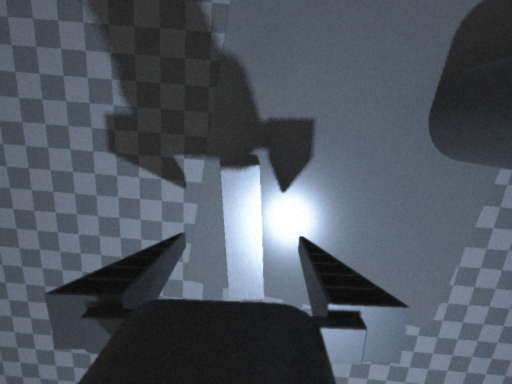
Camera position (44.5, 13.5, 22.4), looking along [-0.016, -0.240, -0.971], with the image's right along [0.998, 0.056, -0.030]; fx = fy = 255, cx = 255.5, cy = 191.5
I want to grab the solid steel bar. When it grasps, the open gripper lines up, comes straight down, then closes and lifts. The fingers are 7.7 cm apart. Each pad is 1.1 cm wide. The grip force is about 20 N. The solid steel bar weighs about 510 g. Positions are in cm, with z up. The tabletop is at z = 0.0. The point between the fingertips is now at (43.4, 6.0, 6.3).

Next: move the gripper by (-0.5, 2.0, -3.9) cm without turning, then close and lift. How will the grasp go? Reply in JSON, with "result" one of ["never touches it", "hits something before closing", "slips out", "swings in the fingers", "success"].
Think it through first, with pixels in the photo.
Open fingertips: (193, 196) and (287, 198)
Their height above the table: 2.3 cm
Way in: clear.
Between the pads: nothing. They close 0.7 cm short of it.
Answer: {"result": "never touches it"}
